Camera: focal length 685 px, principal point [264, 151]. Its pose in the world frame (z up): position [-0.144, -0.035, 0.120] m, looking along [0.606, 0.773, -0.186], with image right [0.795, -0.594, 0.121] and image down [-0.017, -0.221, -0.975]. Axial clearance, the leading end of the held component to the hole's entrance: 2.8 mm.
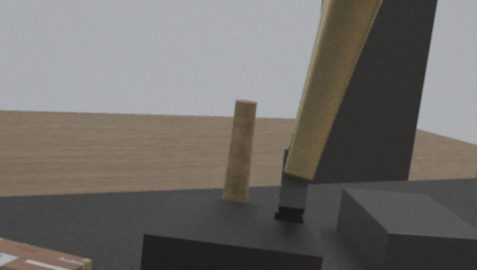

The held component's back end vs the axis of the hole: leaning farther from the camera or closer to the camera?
Farther

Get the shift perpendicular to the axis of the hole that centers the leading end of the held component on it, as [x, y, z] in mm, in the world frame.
[-1.2, -0.2, 0.0]

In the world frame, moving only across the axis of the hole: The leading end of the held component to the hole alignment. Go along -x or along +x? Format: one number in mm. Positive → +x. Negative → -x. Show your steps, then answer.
Move right ≈ -0.8 mm, along [0.76, -0.66, 0.00]
Move farther from the camera ≈ -0.9 mm, along [0.66, 0.76, 0.00]
x: -0.8 × 0.76 + -0.9 × 0.66 = -1.2 mm
=> -1.2

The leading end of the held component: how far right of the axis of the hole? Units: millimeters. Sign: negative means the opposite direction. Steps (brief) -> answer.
Tip at [291, 211], hole at [288, 217]
Gap along the axis ≈ 2.8 mm
Pushed straight in, it lands at [290, 217]
Its miss has a component of 1.7 px right
Scale that way ≈ 2.21 px/mm
Offset = 1.7 / 2.21 = 0.8 mm
=> 0.8

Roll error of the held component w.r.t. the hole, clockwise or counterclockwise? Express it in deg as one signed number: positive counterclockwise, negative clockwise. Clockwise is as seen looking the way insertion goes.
0
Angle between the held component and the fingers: 30 degrees
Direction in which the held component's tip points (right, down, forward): [-0.11, 0.95, -0.30]
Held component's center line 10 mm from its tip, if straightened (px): [294, 190]
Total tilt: 28 degrees
